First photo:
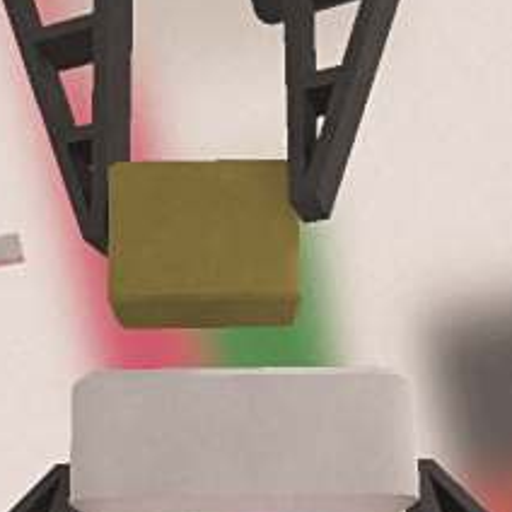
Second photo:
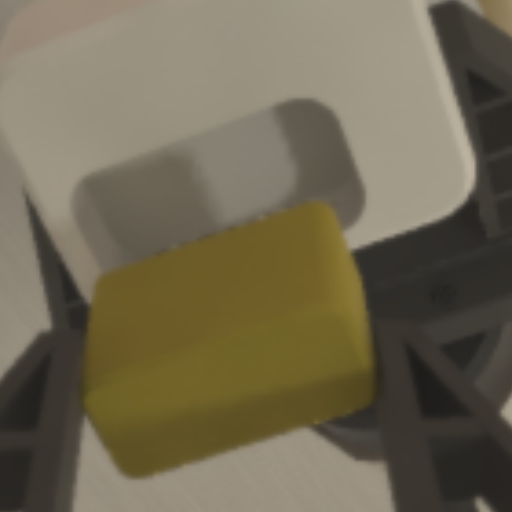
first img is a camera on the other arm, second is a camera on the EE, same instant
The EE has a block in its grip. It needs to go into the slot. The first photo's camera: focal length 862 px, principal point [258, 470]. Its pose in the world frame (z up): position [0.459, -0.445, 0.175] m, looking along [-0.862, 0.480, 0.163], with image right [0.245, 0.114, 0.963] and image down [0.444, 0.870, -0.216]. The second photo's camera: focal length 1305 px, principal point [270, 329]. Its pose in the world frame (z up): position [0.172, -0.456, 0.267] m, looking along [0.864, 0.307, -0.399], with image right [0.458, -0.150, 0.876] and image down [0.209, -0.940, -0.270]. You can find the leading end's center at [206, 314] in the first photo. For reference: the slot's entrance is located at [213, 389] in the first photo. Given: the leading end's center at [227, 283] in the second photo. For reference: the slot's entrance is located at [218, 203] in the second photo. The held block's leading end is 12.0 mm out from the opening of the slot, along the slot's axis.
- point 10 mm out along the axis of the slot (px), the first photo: [213, 335]
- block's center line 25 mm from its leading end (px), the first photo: [204, 182]
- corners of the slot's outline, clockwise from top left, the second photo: [56, 185], [326, 86], [376, 220], [120, 309]
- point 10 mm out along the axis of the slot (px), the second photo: [219, 239]
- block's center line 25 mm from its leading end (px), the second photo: [229, 396]
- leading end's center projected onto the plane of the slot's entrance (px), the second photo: [226, 238]
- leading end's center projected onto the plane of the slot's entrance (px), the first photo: [206, 380]
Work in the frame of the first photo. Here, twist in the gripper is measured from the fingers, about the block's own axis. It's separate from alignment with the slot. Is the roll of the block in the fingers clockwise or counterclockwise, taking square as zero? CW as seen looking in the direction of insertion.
counterclockwise
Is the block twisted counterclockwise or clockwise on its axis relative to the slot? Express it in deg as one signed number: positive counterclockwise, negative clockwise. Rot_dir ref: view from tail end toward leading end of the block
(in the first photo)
0
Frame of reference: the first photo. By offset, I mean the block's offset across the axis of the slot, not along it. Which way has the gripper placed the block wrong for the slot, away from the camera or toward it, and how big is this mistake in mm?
Toward the camera, 5.4 mm.
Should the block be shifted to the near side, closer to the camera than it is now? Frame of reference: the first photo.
No
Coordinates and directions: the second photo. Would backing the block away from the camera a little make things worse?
Yes
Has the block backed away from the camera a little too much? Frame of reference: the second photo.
Yes
